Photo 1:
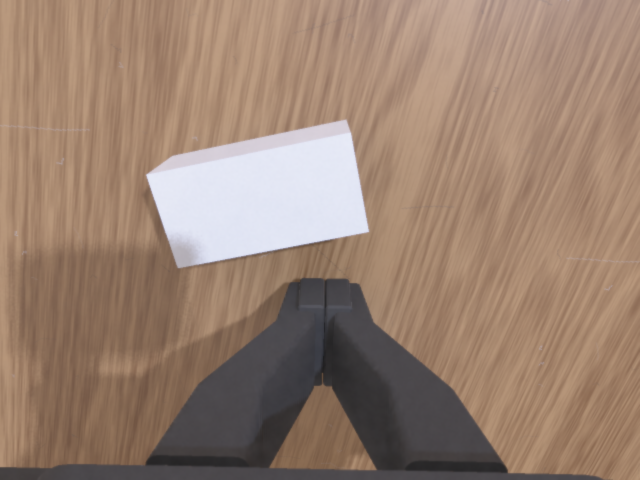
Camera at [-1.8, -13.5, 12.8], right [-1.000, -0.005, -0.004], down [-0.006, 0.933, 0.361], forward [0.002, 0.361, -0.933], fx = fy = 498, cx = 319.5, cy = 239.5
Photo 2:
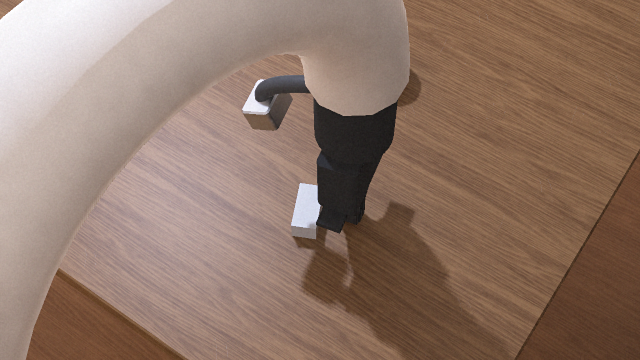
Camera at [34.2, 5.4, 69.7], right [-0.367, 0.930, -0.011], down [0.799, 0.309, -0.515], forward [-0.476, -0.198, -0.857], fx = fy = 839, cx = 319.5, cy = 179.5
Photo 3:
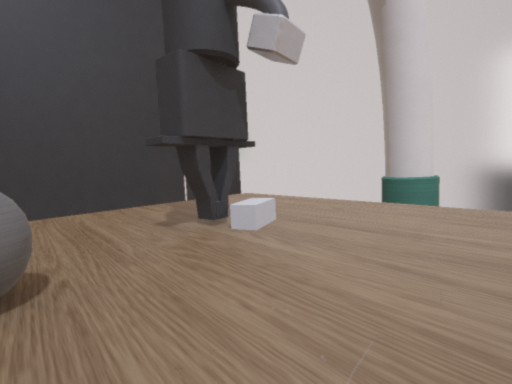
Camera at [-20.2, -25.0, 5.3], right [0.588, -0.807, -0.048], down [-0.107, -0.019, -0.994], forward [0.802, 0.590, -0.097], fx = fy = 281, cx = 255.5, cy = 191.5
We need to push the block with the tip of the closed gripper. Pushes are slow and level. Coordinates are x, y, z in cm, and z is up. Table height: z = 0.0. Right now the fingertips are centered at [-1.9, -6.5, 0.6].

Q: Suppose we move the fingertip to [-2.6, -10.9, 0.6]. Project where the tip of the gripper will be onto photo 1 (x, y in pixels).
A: [355, 161]

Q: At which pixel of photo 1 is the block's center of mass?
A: [264, 191]

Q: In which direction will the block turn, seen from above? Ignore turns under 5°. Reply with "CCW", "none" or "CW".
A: CCW

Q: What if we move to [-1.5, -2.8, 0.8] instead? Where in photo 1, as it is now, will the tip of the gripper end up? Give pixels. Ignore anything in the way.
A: [309, 426]
